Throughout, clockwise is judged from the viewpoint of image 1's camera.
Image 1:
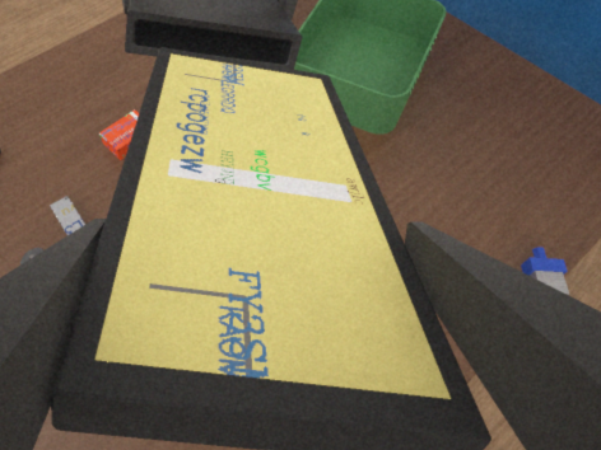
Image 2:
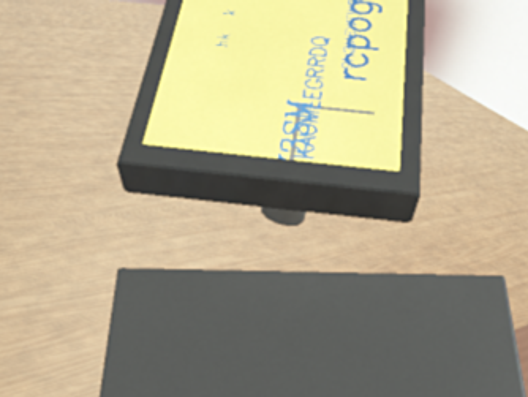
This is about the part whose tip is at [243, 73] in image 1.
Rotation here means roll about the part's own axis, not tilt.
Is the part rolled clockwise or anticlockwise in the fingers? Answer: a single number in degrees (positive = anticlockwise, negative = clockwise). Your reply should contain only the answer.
-9
